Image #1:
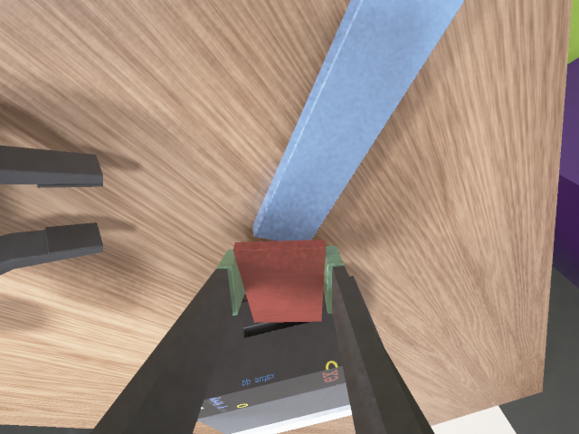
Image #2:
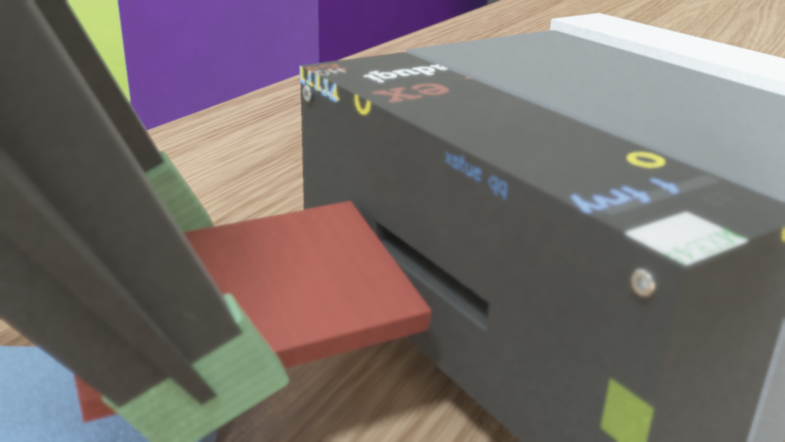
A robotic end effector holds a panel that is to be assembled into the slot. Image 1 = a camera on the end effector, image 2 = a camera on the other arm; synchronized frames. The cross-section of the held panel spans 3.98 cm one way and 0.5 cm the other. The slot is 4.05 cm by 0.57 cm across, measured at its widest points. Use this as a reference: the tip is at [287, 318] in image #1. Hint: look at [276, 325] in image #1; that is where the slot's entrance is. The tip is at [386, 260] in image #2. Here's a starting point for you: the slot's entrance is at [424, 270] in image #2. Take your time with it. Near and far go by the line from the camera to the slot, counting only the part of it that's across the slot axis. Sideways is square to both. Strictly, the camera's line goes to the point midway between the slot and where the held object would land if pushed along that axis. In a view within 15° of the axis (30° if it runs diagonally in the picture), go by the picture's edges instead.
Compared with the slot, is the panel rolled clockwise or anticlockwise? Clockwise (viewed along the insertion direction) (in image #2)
Clockwise
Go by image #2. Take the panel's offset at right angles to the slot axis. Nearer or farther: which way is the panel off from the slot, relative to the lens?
Farther
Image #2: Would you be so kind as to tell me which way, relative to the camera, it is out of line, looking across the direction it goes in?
Away from the camera
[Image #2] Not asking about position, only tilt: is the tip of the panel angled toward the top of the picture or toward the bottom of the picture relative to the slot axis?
Down
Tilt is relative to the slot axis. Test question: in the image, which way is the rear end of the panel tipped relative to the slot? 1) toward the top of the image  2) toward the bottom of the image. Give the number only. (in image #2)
1
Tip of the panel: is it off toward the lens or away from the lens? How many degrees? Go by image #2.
Toward the lens, 5°
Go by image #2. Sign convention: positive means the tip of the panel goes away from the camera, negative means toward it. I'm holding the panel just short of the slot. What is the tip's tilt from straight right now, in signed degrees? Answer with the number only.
-5
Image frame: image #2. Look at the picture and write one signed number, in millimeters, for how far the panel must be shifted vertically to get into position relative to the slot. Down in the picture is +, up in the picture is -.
+4.4 mm
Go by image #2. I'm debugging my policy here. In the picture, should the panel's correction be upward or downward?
Downward
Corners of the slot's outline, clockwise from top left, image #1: [243, 328], [307, 312], [309, 321], [244, 337]
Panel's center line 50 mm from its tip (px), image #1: [281, 266]
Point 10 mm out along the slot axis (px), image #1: [272, 317]
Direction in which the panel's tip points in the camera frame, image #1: [0.06, 0.74, 0.67]
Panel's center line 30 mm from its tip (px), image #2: [252, 290]
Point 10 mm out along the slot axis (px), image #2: [384, 282]
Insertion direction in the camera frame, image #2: [0.84, -0.22, 0.50]
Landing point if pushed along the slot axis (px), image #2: [403, 255]
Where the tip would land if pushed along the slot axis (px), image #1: [288, 321]
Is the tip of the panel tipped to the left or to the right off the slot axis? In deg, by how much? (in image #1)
Left, 6 degrees
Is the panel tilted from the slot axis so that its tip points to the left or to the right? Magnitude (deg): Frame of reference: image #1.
Left, 6 degrees
